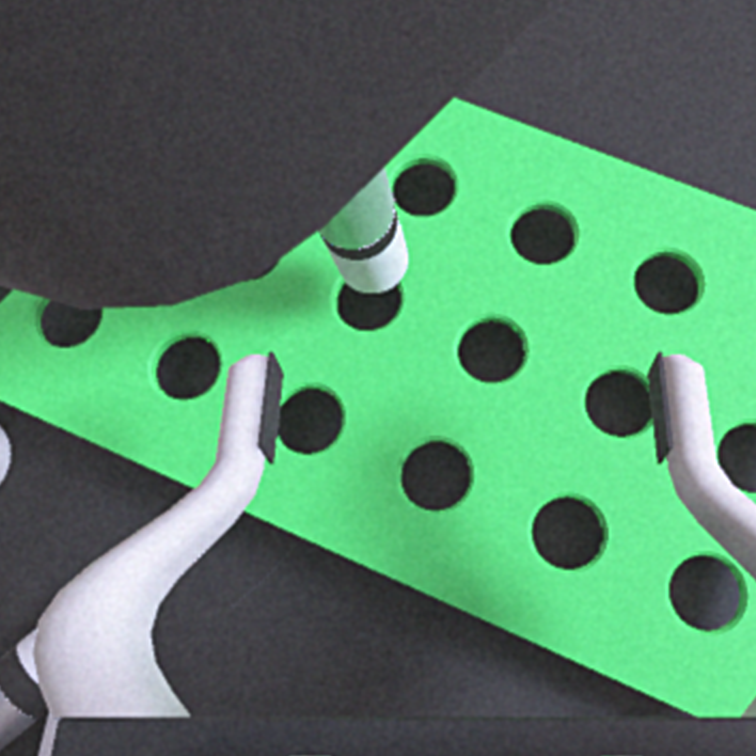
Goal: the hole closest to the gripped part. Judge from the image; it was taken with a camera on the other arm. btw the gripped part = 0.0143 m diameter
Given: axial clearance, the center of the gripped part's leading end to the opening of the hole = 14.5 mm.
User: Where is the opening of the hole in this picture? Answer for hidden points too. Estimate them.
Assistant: [367, 298]
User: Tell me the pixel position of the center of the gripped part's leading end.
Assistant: [373, 260]
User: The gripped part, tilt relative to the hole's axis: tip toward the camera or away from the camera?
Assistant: Away
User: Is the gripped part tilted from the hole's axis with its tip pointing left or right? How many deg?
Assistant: Right, 1 degree
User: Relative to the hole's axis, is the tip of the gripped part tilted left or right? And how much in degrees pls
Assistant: Right, 1 degree
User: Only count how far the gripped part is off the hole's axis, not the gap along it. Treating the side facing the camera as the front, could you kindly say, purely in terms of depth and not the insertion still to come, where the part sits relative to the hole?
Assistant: Behind it
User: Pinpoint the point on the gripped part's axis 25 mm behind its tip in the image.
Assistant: [352, 208]
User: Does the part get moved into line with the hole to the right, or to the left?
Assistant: left
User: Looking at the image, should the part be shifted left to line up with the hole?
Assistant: Yes
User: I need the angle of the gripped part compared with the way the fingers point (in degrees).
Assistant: 3 degrees
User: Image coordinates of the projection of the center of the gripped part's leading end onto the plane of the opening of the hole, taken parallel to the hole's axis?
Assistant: [381, 286]
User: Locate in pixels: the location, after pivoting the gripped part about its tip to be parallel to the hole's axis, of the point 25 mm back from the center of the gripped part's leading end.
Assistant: [354, 202]
